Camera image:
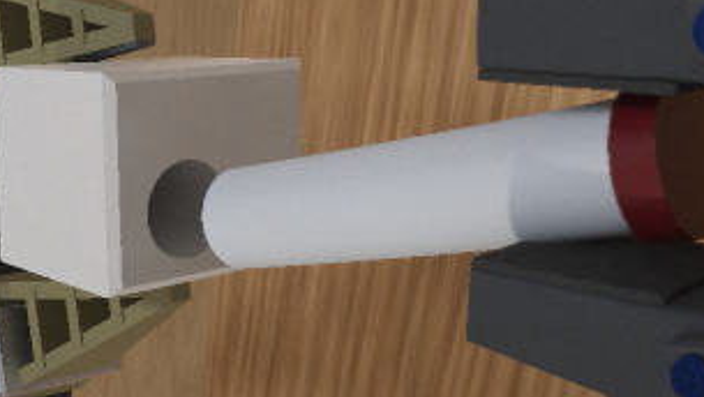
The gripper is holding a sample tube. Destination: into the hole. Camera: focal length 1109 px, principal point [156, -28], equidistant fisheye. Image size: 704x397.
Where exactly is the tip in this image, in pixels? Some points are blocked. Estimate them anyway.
[237, 218]
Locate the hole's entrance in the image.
[187, 209]
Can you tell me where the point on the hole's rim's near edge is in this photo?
[148, 201]
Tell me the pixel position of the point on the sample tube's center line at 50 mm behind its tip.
[517, 182]
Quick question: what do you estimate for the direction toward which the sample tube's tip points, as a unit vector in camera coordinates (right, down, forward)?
[-0.60, 0.24, 0.77]
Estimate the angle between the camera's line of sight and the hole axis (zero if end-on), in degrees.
39.7 degrees
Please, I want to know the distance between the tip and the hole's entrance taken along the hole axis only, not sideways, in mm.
11 mm
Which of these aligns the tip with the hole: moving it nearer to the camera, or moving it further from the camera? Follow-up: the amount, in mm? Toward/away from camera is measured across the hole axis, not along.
0 mm
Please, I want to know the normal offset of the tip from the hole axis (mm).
0 mm
